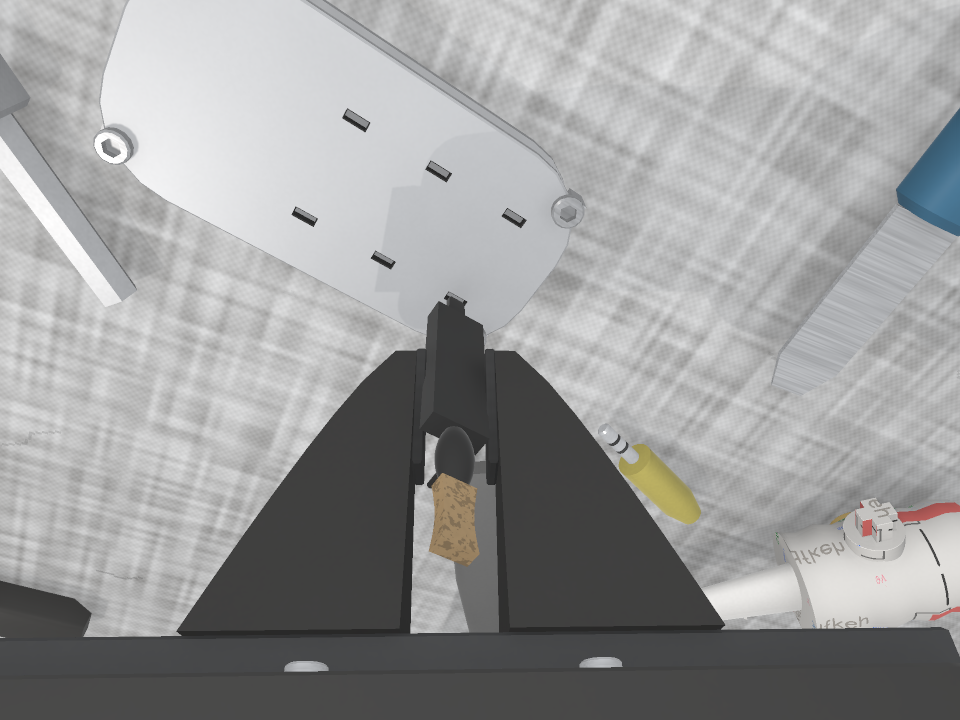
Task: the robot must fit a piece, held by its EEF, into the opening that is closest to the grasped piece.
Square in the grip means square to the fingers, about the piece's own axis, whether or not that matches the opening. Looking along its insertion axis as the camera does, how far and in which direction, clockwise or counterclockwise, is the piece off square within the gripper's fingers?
It's 32° clockwise off square in the fingers.

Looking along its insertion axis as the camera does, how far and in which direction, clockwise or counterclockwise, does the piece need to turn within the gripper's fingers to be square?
It needs to turn 32° counterclockwise in the fingers.
